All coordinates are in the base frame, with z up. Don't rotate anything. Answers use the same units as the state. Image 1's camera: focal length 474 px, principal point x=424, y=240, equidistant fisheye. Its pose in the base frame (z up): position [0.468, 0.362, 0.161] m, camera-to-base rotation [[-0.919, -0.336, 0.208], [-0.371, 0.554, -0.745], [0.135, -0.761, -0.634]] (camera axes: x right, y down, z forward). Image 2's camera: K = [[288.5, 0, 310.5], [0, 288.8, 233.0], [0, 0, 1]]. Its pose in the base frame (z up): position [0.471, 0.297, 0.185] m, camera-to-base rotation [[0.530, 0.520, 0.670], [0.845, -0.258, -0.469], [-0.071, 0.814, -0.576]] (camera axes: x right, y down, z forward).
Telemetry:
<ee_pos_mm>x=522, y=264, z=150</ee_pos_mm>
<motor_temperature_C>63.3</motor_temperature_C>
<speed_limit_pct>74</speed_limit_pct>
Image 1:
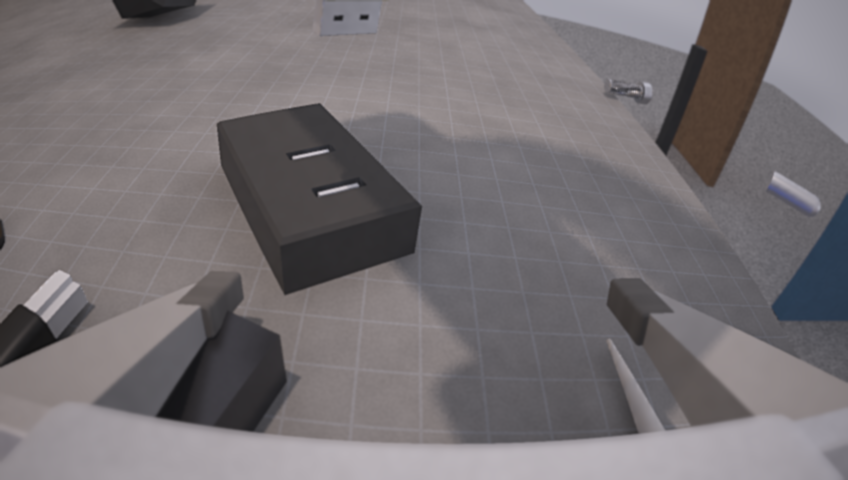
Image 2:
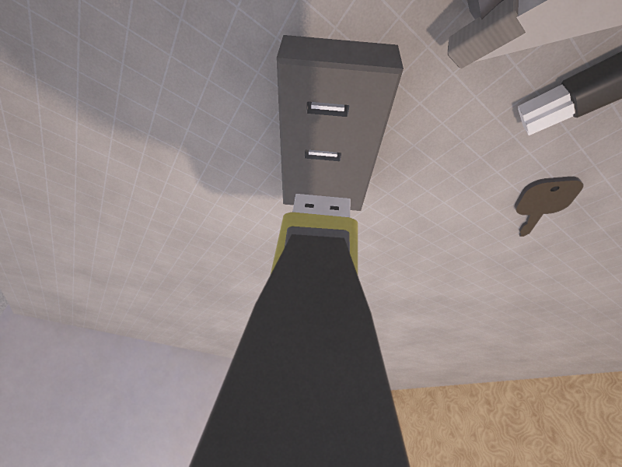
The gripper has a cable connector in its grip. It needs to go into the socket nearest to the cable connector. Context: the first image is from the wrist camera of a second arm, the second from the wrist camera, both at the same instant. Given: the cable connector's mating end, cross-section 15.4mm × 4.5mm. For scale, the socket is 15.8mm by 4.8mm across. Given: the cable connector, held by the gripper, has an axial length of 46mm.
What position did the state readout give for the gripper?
x=522, y=264, z=150

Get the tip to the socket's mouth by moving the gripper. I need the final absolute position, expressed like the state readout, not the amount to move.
x=521, y=264, z=105

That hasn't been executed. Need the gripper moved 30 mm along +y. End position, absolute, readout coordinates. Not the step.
x=522, y=294, z=150
